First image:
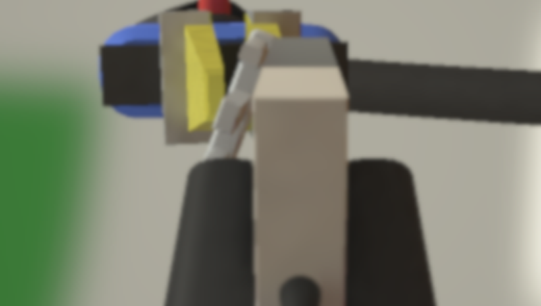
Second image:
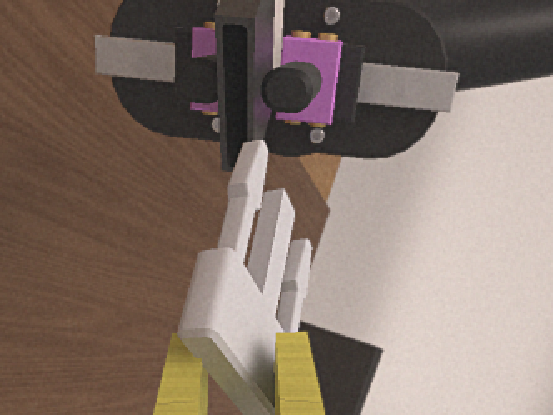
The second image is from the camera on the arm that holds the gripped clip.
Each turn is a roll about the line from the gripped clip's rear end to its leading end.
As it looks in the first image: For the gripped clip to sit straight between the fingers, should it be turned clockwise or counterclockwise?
counterclockwise
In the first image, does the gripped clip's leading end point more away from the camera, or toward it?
toward
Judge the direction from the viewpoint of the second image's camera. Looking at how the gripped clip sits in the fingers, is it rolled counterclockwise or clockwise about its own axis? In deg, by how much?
counterclockwise, 22 deg
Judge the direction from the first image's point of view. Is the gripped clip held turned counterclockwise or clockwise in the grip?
clockwise
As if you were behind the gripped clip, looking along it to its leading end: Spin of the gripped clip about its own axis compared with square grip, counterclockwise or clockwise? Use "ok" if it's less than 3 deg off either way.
counterclockwise
